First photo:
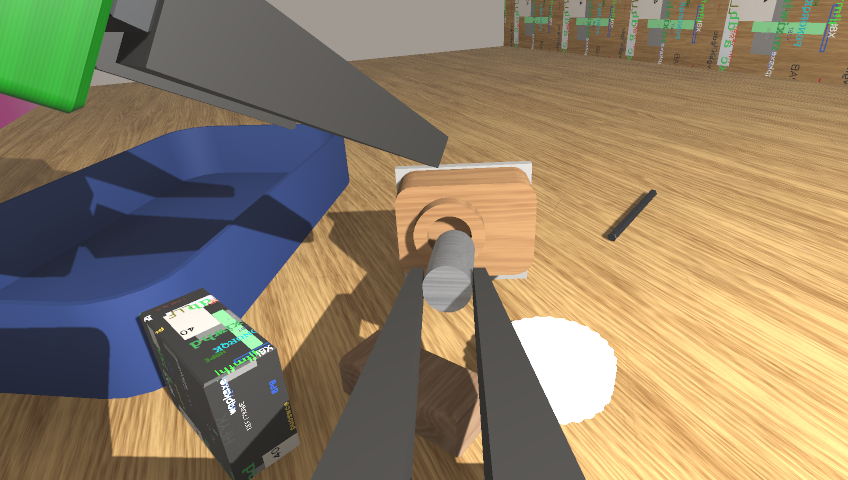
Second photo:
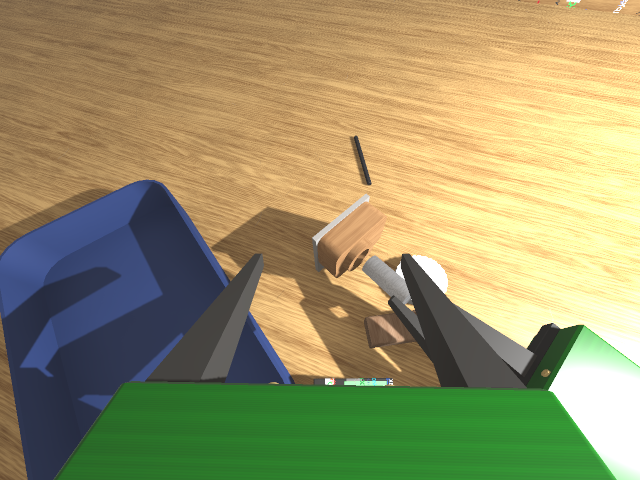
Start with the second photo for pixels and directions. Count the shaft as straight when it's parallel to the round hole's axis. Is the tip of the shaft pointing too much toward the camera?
No

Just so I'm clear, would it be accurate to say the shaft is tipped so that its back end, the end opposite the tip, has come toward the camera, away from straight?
Yes

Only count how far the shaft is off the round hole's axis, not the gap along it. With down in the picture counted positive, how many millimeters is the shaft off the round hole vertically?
-0.9 mm

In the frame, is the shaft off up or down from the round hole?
up

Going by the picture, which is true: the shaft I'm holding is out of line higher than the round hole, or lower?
higher

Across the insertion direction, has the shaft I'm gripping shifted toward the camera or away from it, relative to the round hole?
It has shifted away from the camera.

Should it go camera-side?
Yes.

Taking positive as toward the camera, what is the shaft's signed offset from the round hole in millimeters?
-2.5 mm
